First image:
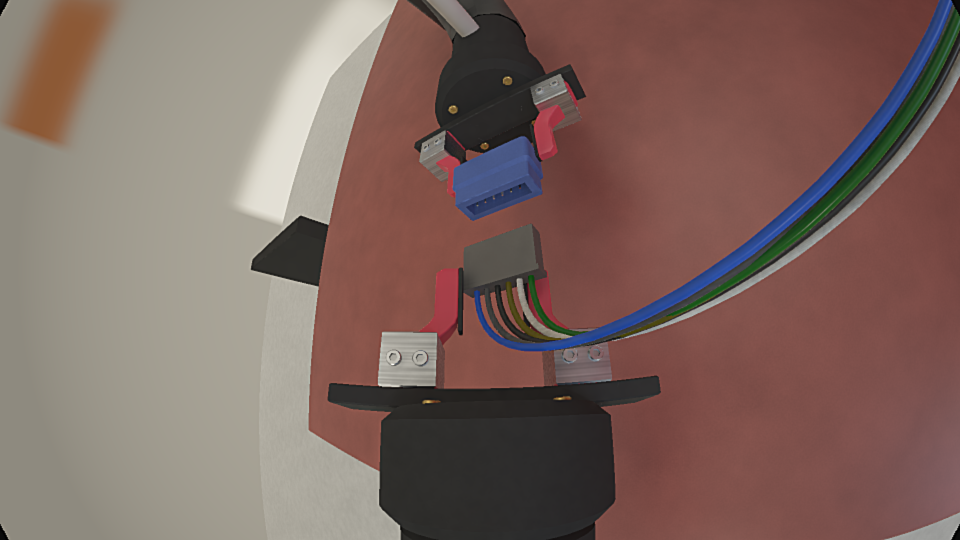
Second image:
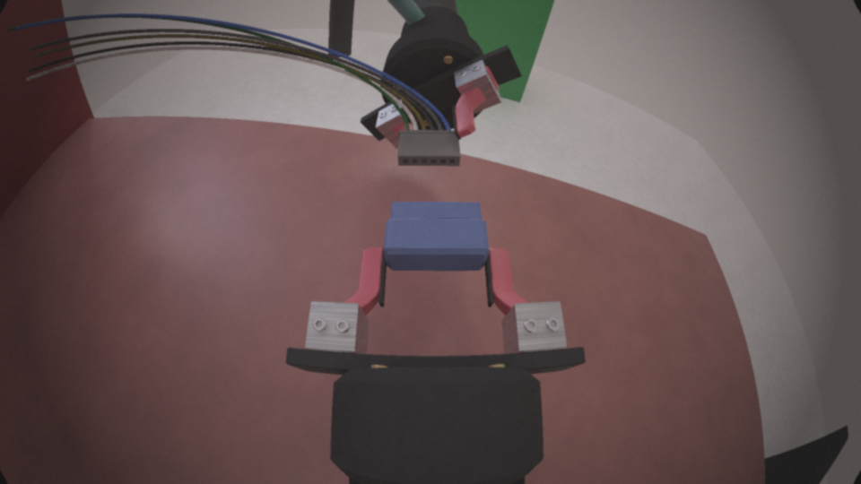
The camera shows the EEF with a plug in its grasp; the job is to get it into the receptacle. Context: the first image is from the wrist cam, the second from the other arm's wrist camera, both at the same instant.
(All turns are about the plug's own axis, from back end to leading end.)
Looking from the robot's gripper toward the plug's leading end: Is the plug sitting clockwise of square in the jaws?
No
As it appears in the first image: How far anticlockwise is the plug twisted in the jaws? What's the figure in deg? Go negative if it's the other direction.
+32
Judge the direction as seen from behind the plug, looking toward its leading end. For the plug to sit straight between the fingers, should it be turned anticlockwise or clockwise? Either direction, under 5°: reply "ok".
Clockwise
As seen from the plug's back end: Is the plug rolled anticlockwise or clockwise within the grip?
Anticlockwise
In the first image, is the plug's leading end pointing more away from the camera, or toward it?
Away
